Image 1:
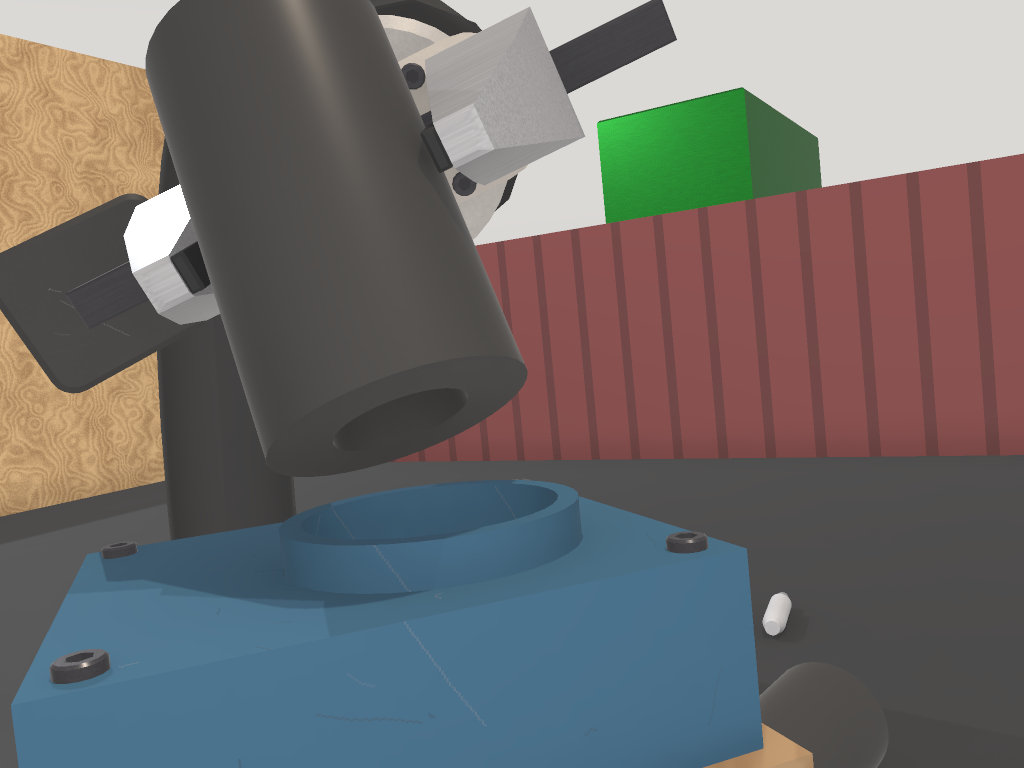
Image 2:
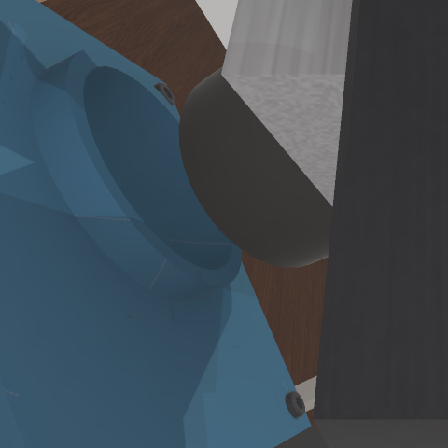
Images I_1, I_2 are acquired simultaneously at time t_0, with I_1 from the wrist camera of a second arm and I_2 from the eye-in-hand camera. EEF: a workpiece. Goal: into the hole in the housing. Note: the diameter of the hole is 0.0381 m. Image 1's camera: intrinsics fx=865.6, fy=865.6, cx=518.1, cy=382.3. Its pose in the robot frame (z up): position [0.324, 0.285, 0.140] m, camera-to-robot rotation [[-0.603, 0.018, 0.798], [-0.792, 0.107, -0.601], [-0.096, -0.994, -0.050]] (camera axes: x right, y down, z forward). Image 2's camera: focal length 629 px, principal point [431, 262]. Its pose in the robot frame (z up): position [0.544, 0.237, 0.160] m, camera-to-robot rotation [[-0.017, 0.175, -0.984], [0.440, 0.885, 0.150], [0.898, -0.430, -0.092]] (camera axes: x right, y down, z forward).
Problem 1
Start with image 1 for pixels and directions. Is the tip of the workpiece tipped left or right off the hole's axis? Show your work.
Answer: Tip at [401, 420]
50 mm back along its center line: [294, 129]
If it were straight, that would be at [363, 51]
The difference has a component of 83.4 px left
At about 7.05 px/mm, that's 83.4 / 7.05 = 11.8 mm
Its tail end leans asin(11.8 / 50) = 14° that way, so its tip points right
So: right

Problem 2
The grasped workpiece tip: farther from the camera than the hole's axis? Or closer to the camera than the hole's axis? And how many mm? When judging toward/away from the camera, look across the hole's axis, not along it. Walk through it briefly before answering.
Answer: Image 1: tip at [401, 420], hole at [431, 507]
Image 2: tip at [269, 169], hole at [167, 170]
Let g be the gap along the axis, d the offset away from image 1's camera, and s the offset to the right in image 1
s ≈ -2.9 mm
In image 1 it looks 12.2 mm out along the axis: 0.98 g + 0.18 d = 12.2
In image 2 it looks 8.1 mm across the axis (down is positive): -0.63 d - 0.78 s = 8.1
Solving: g = 14.2 mm, d = -9.3 mm
So: closer, 9.3 mm

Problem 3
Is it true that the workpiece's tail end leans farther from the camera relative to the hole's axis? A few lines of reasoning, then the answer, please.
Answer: If it were straight, the workpiece would be seen about 85° from end-on
It's seen about 107° from end-on
Its tail end leans 107 - 85 = 22° farther from the camera, so its tip points closer to the camera
So: yes

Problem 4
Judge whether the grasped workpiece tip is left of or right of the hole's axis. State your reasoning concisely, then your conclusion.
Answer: Tip at [401, 420], hole at [431, 507]
Gap along the axis ≈ 14.1 mm
Pushed straight in, it lands at [412, 522]
Its miss has a component of 20.1 px left
Scale that way ≈ 7.02 px/mm
Offset = 20.1 / 7.02 = 2.9 mm
So: left
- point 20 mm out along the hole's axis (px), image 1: [417, 374]
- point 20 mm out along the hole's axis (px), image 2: [269, 117]
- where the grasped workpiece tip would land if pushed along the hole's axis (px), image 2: [202, 203]

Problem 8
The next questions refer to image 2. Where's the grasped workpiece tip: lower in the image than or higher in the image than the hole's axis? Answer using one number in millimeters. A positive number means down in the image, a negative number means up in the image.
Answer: +7.9

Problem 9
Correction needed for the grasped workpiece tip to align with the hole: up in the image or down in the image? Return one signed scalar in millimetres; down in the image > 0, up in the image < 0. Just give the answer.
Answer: -7.9
